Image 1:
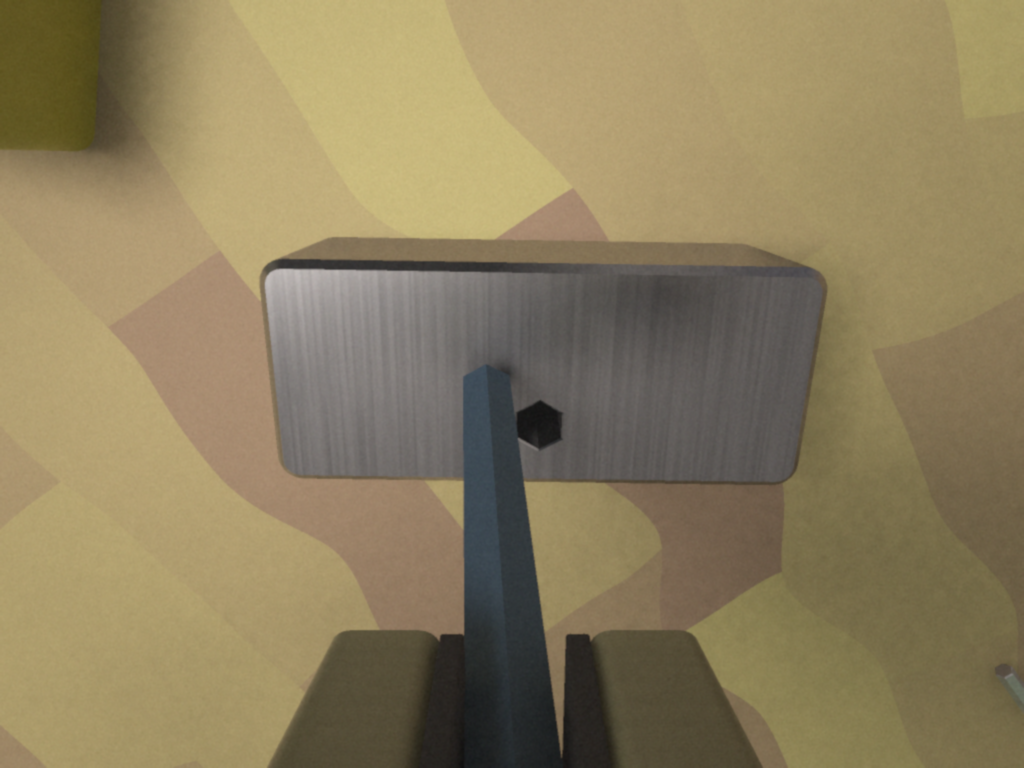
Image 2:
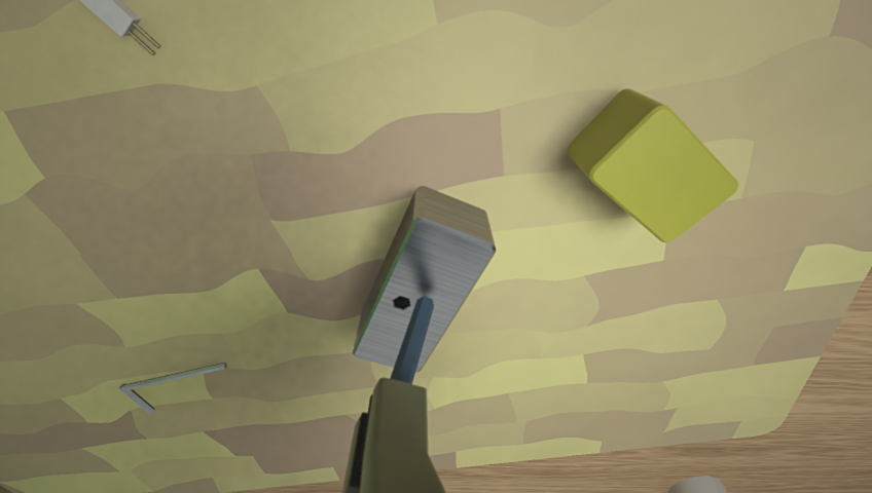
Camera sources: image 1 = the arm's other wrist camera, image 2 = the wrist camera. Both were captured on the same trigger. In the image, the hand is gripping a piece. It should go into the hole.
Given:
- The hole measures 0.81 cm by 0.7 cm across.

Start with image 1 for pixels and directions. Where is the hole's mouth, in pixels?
(539, 426)

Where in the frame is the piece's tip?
(486, 385)

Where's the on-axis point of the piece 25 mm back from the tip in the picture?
(493, 495)

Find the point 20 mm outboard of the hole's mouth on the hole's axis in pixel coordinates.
(545, 487)

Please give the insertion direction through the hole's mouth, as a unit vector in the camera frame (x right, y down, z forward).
[0.00, -0.32, 0.95]

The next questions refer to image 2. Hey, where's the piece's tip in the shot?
(425, 302)

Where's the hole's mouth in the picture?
(401, 303)

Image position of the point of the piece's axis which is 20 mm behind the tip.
(414, 337)

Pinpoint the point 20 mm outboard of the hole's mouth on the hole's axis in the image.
(398, 337)

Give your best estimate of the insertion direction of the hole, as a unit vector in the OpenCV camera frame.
[-0.02, -0.56, 0.83]

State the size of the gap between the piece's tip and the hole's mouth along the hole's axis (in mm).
4.2

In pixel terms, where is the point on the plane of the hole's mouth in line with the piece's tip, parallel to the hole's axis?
(426, 295)

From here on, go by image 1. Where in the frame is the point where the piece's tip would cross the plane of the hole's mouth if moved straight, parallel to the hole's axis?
(487, 376)

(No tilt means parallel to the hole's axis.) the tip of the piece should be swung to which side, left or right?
right

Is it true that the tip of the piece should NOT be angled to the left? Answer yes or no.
yes

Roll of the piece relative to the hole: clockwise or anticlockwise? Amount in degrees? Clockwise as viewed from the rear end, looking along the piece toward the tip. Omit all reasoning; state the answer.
0.9° anticlockwise

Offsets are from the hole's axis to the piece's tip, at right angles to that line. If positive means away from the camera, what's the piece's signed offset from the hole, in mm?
-8.0 mm

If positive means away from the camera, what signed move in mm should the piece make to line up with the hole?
+8.0 mm

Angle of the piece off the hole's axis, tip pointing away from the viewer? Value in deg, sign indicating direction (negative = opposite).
-10.1

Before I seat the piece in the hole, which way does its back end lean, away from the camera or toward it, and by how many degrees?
Away from the camera, by 10.1 degrees.

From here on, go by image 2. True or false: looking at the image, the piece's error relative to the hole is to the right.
True

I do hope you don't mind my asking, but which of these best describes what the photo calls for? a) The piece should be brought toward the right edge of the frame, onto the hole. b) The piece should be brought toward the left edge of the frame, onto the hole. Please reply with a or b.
b
